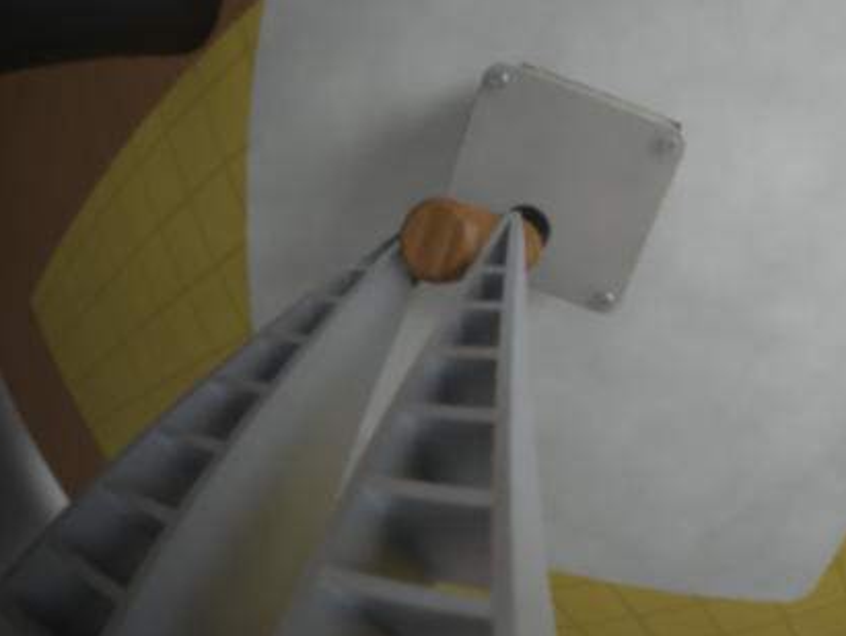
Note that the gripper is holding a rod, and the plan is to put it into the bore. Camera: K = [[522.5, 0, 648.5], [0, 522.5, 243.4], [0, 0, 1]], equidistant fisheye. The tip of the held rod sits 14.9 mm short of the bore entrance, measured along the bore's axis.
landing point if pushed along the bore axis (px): (526, 233)
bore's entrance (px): (525, 230)
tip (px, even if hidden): (515, 246)
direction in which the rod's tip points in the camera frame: [0.00, 0.02, 1.00]
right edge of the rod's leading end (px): (536, 246)
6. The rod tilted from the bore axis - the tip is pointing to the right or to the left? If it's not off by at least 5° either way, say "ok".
ok
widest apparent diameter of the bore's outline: 51 px
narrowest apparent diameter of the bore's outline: 48 px
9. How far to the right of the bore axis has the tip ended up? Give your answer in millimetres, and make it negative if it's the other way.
0.1
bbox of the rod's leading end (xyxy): [494, 225, 536, 268]
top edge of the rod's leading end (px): (515, 225)
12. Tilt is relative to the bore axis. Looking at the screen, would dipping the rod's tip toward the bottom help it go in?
No
